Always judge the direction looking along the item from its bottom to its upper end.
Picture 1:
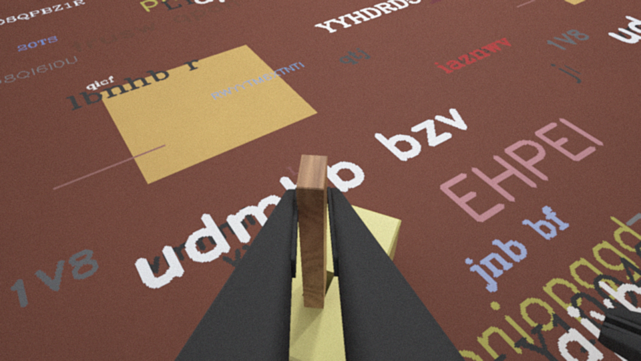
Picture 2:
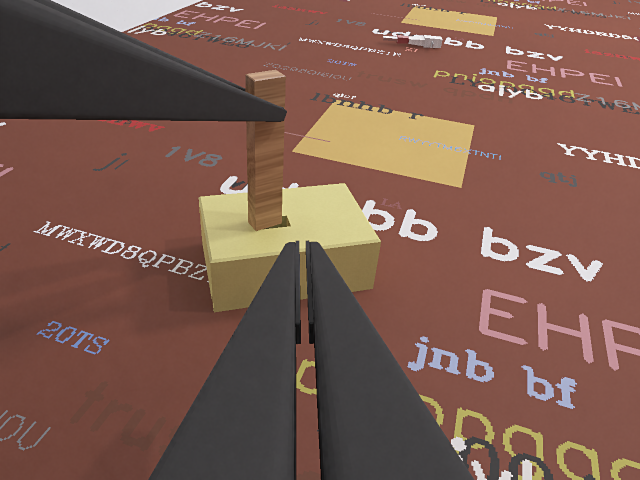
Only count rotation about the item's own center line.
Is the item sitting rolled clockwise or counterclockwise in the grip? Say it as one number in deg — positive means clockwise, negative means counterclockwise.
-7
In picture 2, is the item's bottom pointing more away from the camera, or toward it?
away
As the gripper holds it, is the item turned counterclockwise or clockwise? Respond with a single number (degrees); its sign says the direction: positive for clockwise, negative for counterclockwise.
-7
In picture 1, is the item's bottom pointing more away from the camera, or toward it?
away
